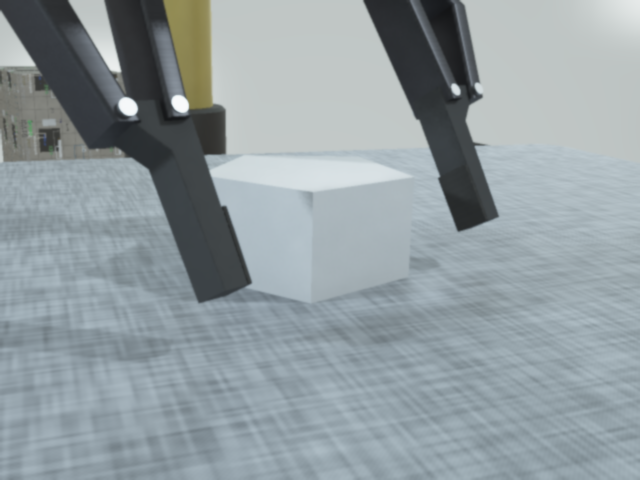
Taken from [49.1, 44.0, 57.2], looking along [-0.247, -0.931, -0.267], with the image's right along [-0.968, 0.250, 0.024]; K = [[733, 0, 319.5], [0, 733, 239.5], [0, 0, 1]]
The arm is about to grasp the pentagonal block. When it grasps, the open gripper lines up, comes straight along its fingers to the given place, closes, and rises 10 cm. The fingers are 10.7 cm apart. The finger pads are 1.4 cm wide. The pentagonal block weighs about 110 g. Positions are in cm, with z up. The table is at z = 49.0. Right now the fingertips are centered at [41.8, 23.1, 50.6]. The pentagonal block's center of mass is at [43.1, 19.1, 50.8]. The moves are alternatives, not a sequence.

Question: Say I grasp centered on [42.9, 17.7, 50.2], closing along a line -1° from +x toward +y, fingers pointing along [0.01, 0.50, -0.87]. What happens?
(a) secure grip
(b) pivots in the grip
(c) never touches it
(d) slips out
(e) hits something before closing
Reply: a

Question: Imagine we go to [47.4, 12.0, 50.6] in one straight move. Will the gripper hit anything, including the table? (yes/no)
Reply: no

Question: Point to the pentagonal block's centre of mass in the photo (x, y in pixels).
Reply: [305, 219]

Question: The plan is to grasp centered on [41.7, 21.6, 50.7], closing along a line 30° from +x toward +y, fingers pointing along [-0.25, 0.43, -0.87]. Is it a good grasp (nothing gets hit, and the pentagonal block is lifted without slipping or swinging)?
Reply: Yes

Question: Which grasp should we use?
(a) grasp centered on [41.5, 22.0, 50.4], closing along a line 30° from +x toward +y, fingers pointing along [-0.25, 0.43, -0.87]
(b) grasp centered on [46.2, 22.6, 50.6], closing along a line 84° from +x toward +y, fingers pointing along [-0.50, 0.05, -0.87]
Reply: (a)

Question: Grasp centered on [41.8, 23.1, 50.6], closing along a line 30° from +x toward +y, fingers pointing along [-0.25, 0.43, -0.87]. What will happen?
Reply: It's held firmly, and lifts cleanly.

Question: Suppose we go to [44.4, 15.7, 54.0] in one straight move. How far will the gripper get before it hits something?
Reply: All the way

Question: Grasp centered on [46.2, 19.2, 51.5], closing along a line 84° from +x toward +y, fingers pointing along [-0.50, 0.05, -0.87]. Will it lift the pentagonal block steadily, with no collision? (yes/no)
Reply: no

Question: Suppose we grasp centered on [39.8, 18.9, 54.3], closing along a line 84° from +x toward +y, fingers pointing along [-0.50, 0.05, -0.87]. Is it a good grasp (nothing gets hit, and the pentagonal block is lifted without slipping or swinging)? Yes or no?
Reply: No

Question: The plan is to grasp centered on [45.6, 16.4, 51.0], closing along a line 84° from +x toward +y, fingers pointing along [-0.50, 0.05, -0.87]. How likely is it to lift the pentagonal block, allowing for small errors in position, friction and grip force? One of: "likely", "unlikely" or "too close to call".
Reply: unlikely

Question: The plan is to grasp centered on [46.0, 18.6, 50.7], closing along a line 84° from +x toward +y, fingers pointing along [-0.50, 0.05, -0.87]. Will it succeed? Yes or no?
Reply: No

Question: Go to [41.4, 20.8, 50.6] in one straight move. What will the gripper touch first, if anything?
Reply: Nothing

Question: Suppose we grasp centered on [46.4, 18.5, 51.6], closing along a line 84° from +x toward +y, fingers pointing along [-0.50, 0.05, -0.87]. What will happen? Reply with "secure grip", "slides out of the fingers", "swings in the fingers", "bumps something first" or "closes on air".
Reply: slides out of the fingers
